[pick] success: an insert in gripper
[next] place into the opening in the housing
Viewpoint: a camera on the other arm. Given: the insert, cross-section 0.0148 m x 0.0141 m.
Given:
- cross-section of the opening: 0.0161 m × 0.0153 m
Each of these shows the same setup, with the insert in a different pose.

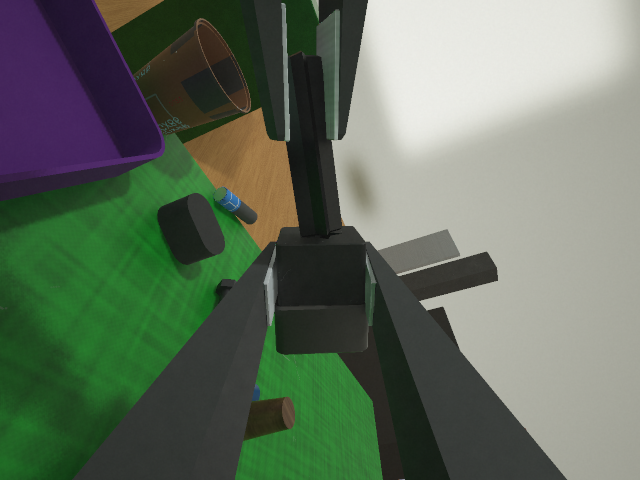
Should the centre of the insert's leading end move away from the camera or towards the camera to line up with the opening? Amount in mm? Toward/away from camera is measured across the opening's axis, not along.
6.6 mm away
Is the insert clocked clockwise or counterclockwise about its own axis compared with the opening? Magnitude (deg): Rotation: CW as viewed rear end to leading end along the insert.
3° clockwise
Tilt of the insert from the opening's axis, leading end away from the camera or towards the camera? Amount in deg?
0°

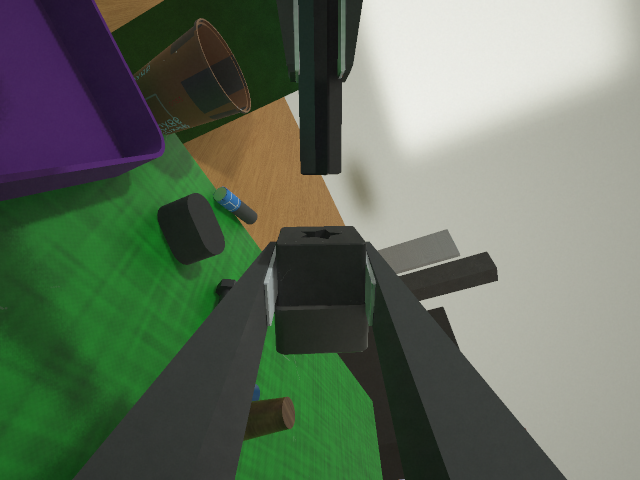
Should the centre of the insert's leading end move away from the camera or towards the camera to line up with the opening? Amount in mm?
0.0 mm
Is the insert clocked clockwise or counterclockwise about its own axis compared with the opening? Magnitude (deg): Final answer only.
0°
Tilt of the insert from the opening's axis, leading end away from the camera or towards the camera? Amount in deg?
0°

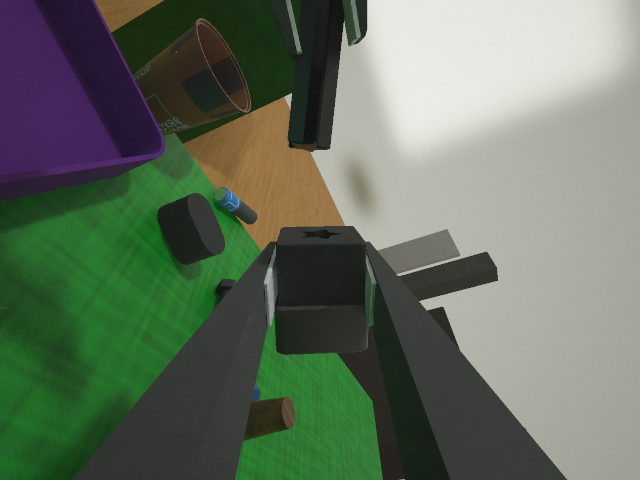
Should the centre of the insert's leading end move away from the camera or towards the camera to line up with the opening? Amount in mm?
2.5 mm away
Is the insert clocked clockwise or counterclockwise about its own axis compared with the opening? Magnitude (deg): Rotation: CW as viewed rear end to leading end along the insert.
0°
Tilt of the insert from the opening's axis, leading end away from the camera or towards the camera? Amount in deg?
11° towards

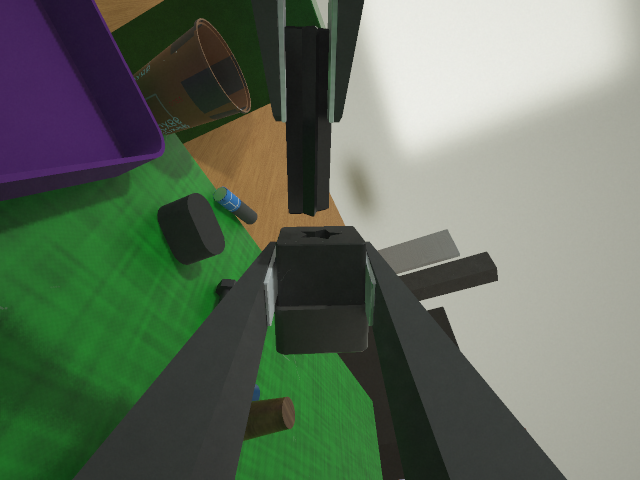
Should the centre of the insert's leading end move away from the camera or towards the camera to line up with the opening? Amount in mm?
0.2 mm away
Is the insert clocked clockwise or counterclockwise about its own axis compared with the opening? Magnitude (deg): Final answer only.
0°
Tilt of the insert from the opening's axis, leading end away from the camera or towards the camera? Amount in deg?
13° away

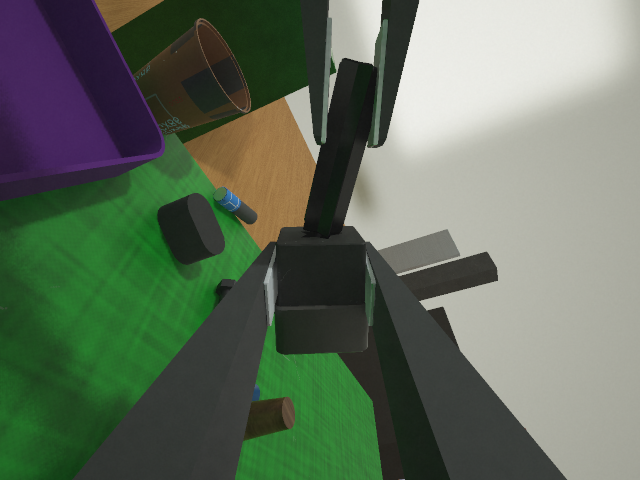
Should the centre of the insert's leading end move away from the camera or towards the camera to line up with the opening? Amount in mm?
0.0 mm
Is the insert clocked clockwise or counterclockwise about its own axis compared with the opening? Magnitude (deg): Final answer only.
1° clockwise
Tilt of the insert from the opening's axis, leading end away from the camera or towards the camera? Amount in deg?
10° away
